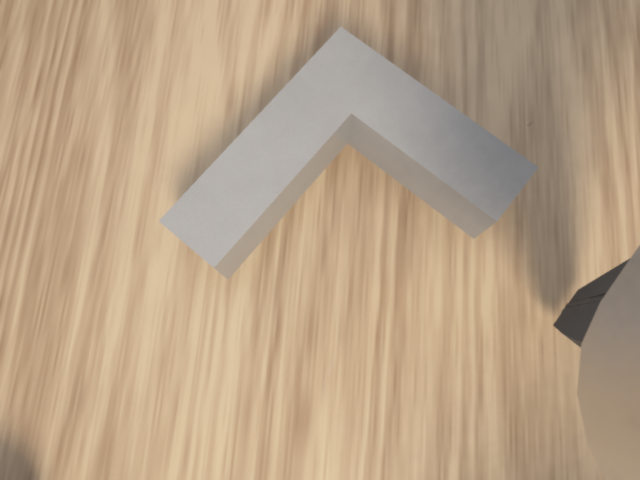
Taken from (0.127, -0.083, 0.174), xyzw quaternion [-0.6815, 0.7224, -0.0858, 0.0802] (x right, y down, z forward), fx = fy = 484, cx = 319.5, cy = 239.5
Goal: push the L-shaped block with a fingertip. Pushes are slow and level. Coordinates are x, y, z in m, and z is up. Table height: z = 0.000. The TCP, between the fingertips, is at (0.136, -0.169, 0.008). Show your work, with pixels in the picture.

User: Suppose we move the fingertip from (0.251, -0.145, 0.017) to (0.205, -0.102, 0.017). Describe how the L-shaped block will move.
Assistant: Center of mass: (343, 154)
Path: (466, 5) to (362, 124)
The line of the push goes through the center of mass.
That leaves almost no lever to turn it.
Answer: It slides along with almost no turn.
